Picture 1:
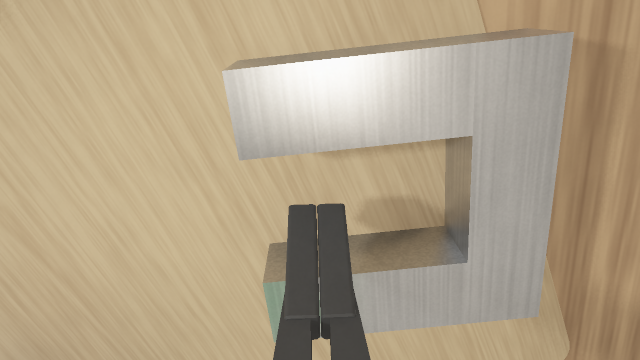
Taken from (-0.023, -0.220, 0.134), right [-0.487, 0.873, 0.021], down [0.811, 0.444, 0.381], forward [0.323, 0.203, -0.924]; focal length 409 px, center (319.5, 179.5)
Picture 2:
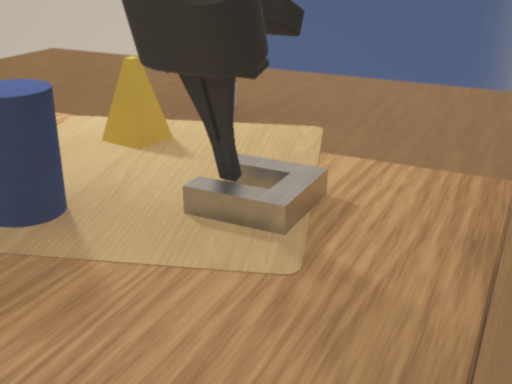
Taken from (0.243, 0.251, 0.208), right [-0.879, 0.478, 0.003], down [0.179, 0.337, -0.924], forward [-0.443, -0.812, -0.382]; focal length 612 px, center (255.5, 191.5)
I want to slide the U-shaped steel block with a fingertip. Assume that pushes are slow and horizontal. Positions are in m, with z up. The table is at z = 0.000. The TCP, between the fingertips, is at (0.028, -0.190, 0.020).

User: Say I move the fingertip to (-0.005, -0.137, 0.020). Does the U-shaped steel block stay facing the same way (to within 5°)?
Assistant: Yes

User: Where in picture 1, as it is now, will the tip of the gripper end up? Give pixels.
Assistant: (516, 203)
